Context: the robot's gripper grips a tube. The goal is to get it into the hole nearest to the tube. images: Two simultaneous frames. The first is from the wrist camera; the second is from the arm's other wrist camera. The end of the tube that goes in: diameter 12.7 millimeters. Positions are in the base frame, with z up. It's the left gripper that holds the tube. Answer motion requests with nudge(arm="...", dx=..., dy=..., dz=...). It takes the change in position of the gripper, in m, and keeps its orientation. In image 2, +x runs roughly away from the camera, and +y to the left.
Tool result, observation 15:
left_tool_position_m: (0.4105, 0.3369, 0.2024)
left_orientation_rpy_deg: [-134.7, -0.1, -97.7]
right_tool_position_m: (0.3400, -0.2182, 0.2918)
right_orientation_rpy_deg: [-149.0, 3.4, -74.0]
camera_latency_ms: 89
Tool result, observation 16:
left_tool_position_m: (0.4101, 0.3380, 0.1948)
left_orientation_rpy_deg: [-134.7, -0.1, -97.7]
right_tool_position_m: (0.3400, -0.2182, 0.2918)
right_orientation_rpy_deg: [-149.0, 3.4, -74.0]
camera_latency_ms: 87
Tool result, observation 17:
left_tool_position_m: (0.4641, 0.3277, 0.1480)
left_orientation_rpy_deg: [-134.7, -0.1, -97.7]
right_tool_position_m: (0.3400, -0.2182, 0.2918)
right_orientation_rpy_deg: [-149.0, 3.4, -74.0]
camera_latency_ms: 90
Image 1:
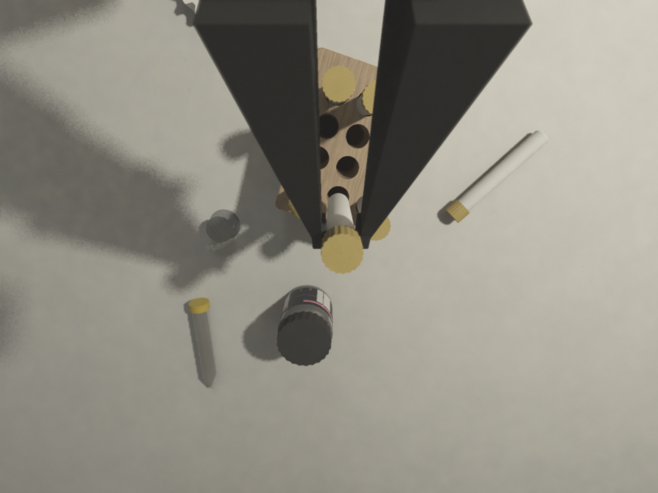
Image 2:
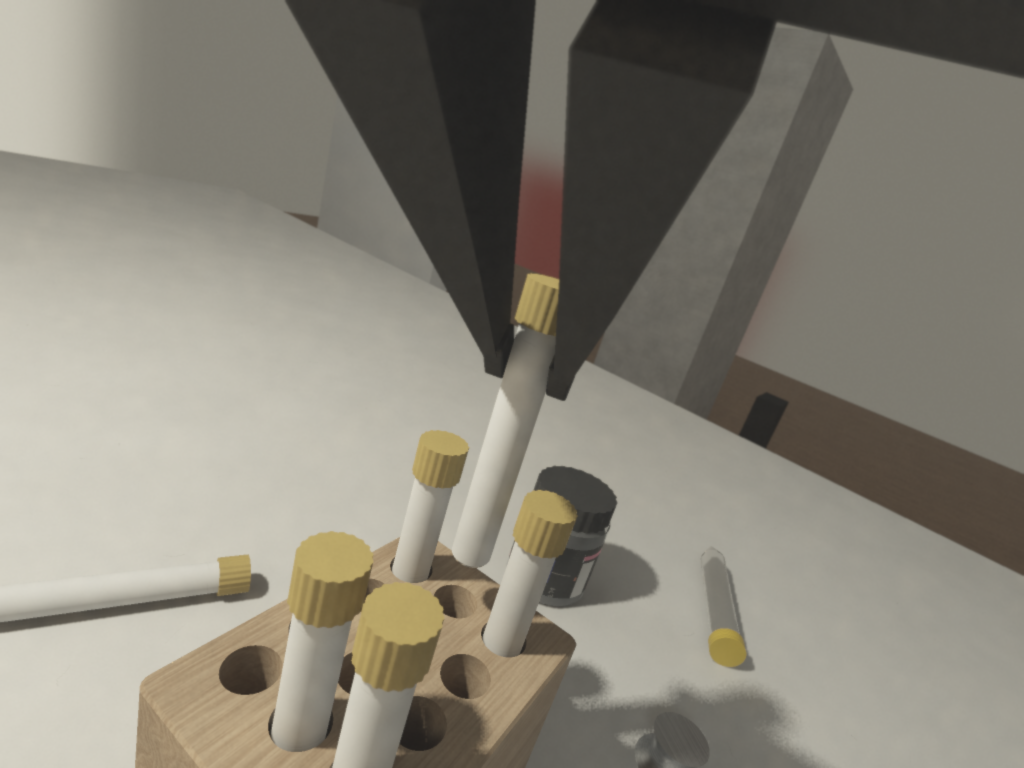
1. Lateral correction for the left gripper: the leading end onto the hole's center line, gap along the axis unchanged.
nudge(arm="left", dx=0.0000, dy=0.0003, dz=0.0000)

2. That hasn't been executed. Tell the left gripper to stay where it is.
nudge(arm="left", dx=0.0000, dy=0.0000, dz=0.0000)
